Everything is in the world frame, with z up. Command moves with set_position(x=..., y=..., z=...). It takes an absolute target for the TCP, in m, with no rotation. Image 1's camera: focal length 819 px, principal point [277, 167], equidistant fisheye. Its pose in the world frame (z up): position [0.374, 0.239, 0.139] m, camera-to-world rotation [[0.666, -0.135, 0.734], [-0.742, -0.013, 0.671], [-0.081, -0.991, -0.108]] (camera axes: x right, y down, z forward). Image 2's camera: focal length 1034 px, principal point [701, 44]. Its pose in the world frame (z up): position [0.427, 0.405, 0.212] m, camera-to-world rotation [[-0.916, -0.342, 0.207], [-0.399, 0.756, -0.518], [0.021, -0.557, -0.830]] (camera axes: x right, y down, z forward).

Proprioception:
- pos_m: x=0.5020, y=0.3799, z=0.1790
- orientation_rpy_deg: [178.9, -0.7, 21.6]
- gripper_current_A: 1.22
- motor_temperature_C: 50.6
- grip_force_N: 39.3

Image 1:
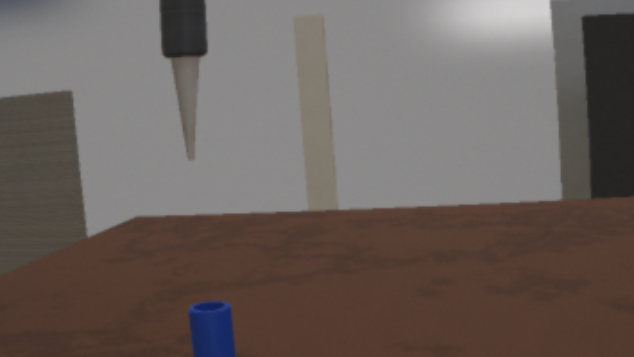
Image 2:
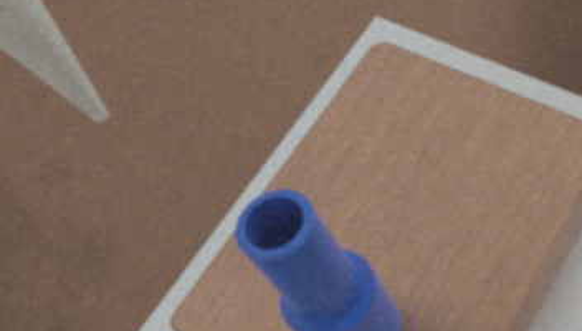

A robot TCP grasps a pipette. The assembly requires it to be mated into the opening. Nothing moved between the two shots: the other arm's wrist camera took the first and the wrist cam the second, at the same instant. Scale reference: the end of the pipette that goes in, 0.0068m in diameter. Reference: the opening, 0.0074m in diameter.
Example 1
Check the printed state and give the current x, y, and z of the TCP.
x=0.5020, y=0.3799, z=0.1790
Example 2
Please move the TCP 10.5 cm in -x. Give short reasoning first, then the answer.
Now at x=0.5020, y=0.3799, z=0.1790
Move by x=-0.1050, y=0.0000, z=0.0000
x: 0.5020 - 0.1050 = 0.3970
y: 0.3799 + 0.0000 = 0.3799
z: 0.1790 + 0.0000 = 0.1790
Final answer: set_position(x=0.3970, y=0.3799, z=0.1790)
